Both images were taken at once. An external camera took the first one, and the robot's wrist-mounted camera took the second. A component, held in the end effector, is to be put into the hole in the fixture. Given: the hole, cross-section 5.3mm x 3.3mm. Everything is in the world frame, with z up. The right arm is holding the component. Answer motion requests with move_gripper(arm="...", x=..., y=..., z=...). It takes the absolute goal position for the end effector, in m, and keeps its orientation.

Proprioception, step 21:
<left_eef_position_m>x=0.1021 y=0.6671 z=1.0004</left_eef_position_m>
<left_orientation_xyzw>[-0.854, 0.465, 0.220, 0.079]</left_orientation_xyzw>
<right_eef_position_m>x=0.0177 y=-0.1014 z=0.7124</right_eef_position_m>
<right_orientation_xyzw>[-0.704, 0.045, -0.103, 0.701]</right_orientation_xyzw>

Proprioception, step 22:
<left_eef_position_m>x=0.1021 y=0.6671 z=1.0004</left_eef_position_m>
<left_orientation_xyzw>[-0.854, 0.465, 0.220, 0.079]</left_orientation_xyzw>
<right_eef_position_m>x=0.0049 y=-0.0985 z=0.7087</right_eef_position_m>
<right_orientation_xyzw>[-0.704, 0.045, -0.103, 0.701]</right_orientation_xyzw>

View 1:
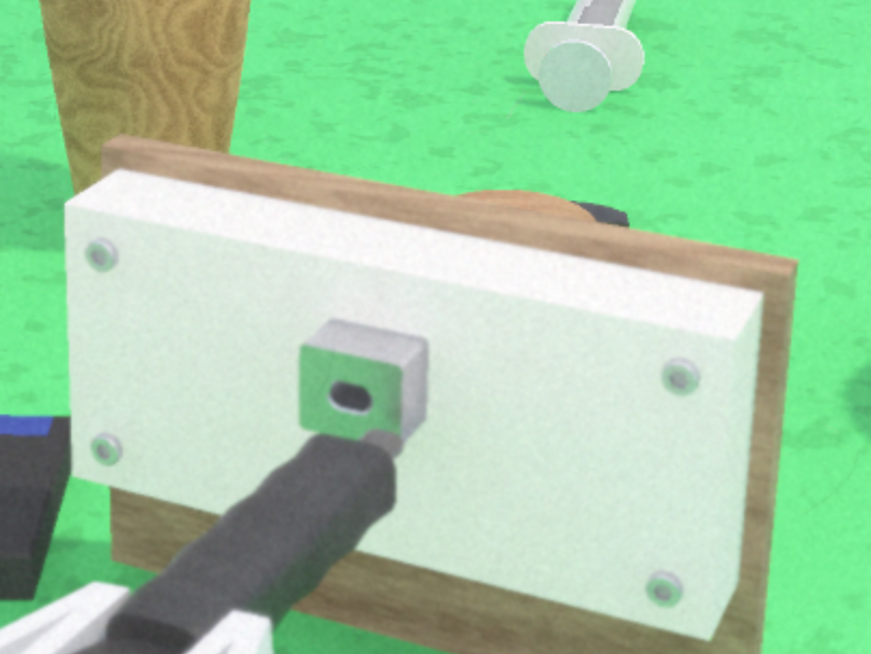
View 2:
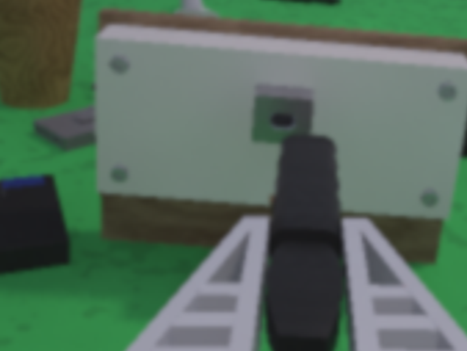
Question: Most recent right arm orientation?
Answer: [-0.704, 0.045, -0.103, 0.701]
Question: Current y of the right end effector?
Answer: -0.0985
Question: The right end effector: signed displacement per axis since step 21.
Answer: x=-0.0128 y=0.0029 z=-0.0037
